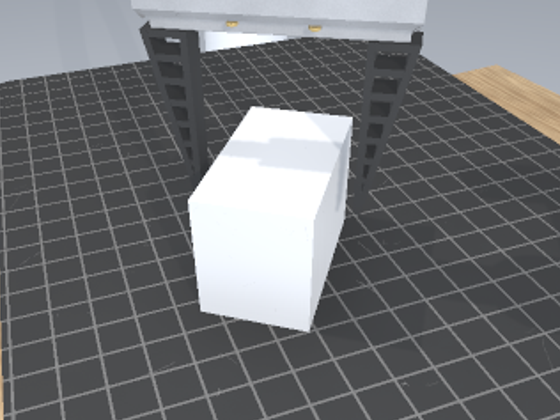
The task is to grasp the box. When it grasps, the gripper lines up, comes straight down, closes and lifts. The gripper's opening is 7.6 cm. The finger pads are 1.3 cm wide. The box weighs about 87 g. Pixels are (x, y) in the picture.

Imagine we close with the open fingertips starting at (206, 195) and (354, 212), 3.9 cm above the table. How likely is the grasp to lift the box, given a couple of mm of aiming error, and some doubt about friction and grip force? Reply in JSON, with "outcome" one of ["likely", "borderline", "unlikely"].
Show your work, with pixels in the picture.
Way in: clear.
The fingers overlap it by 2.7 cm from their tips.
Width at the pads: 5.5 cm
Once gripped, the pads press on it head-on.
Weight: about 87 g
Center of mass: (278, 211), 0.3 cm horizontally from the middle of where it's gripped
The pads can hold that.
Answer: {"outcome": "likely"}
